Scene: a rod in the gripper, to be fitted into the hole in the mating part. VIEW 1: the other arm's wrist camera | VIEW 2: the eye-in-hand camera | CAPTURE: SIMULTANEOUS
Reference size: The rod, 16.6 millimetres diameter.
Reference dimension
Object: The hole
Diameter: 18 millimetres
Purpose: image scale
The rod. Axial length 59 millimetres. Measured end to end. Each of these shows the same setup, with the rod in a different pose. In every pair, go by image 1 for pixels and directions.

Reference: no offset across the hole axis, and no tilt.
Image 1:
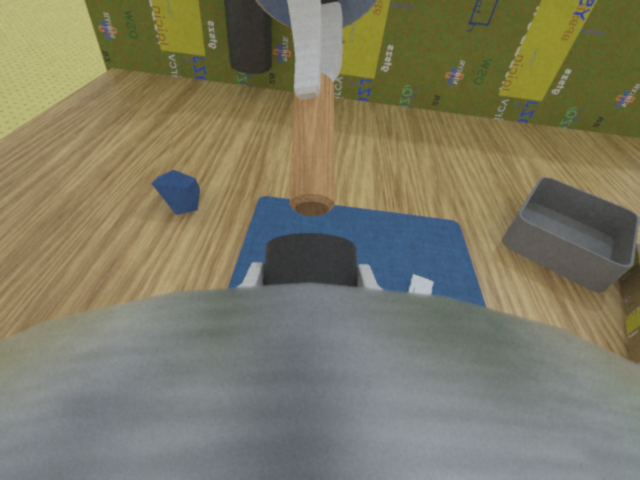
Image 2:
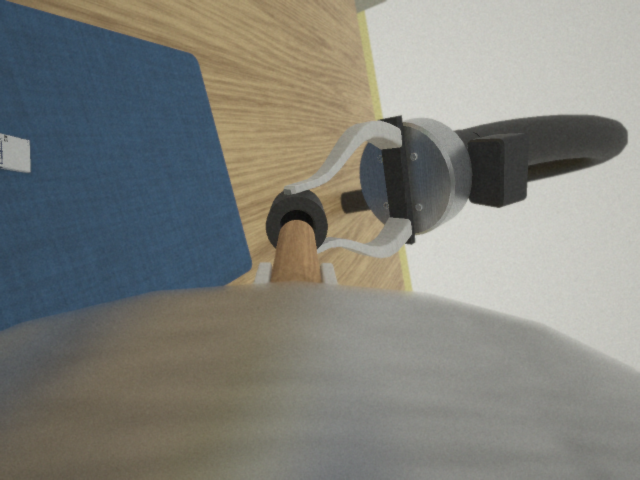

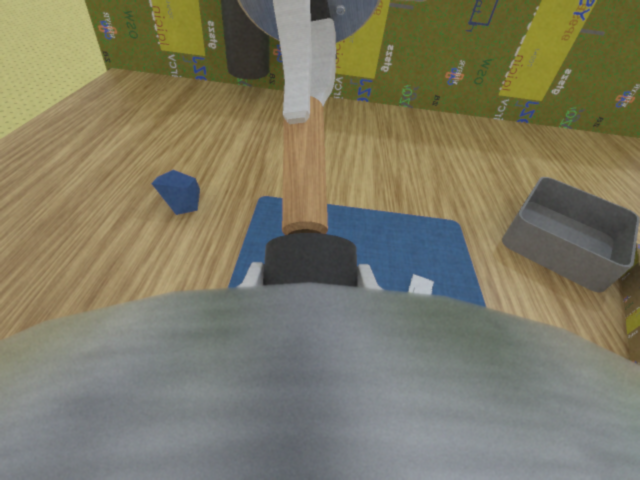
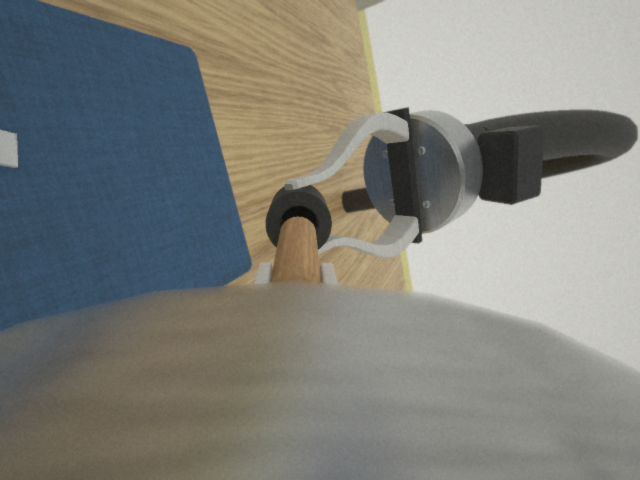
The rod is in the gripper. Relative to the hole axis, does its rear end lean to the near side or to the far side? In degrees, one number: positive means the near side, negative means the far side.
-1
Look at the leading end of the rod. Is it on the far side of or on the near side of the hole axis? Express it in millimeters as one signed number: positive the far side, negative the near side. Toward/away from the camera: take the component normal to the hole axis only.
0.8
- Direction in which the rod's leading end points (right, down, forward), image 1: [0.03, 0.93, -0.36]

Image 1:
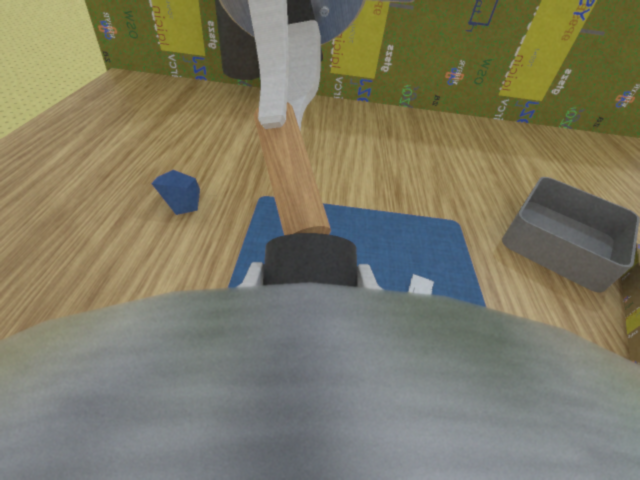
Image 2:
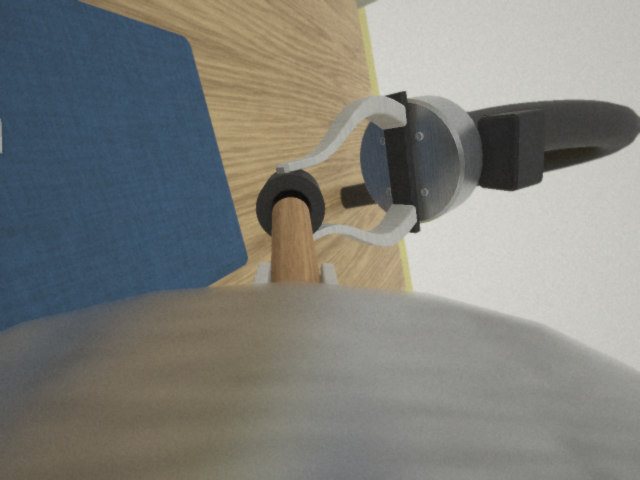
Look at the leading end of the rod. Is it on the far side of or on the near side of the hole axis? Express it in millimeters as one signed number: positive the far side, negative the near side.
0.1
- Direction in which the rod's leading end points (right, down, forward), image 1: [0.27, 0.91, -0.33]
